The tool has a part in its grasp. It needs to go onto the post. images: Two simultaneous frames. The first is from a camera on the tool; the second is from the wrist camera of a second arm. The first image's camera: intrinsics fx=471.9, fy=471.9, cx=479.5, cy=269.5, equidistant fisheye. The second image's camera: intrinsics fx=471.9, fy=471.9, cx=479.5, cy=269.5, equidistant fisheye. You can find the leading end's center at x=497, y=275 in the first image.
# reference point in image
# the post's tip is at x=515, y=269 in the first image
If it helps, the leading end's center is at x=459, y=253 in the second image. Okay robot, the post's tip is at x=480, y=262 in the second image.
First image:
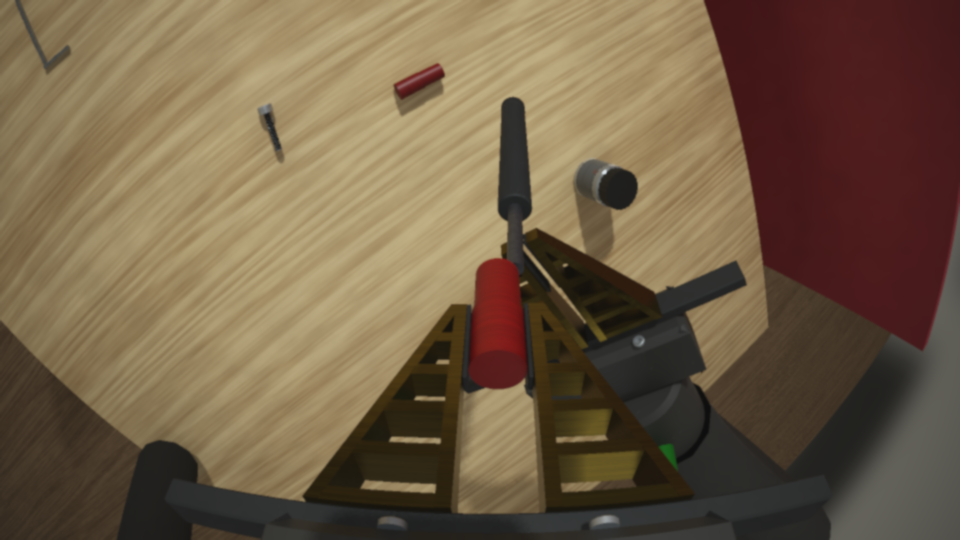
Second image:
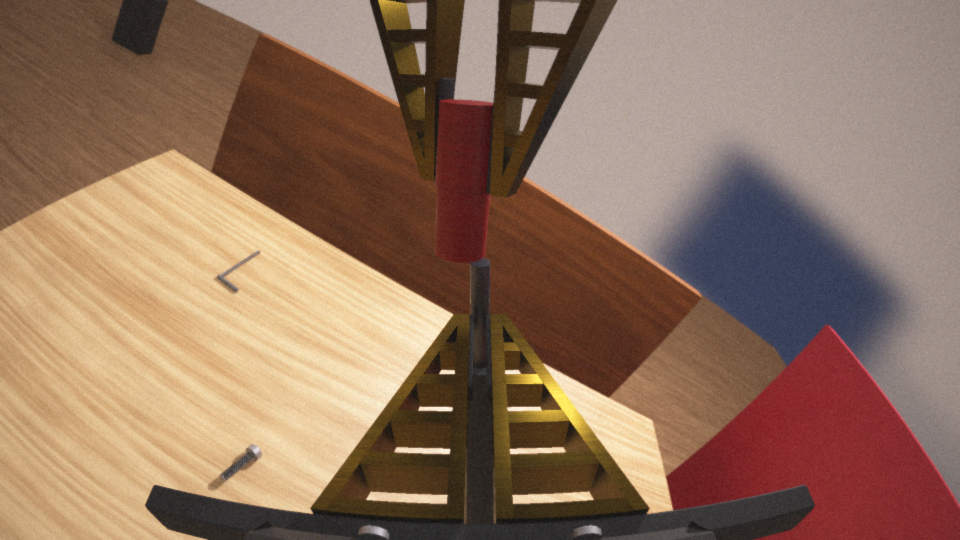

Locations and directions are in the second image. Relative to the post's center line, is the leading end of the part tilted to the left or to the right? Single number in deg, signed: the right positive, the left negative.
-4
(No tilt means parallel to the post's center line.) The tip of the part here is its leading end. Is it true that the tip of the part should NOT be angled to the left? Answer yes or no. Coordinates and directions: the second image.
yes
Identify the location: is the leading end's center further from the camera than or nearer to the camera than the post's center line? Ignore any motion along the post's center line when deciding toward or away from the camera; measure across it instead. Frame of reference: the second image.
Further
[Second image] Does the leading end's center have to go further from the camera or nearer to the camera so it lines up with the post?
Nearer
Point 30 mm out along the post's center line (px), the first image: x=515, y=346
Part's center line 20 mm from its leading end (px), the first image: x=497, y=319
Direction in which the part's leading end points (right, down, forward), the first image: [0.02, -0.58, 0.81]
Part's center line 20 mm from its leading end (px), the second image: x=464, y=177
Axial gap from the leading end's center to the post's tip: 1.6 mm
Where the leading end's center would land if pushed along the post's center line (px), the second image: x=459, y=259
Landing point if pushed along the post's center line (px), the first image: x=497, y=271
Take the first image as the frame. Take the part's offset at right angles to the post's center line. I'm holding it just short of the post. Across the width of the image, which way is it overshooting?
To the left.
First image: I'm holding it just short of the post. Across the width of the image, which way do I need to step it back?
To the right.
